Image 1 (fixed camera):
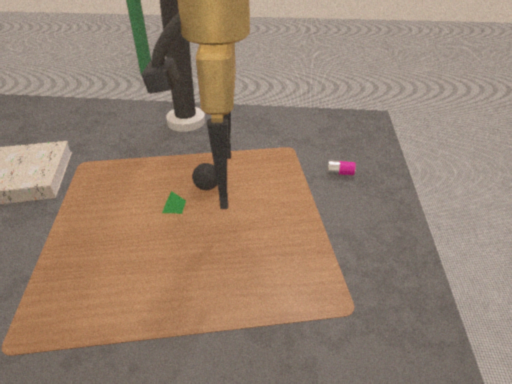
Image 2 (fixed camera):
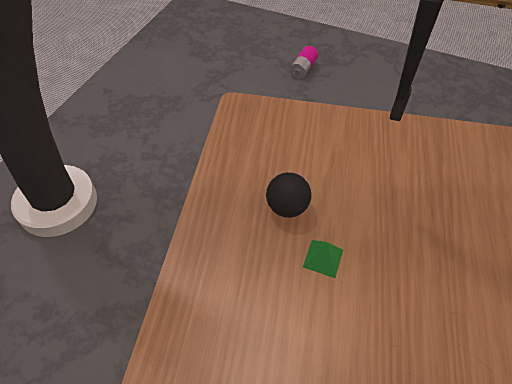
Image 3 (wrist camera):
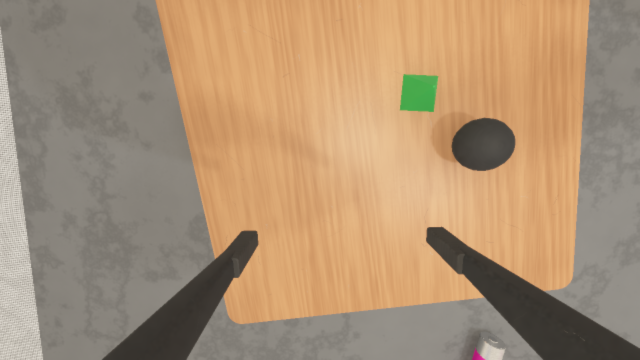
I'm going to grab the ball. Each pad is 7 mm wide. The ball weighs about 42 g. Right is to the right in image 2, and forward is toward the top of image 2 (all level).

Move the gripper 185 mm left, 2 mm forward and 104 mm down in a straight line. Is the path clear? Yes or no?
No
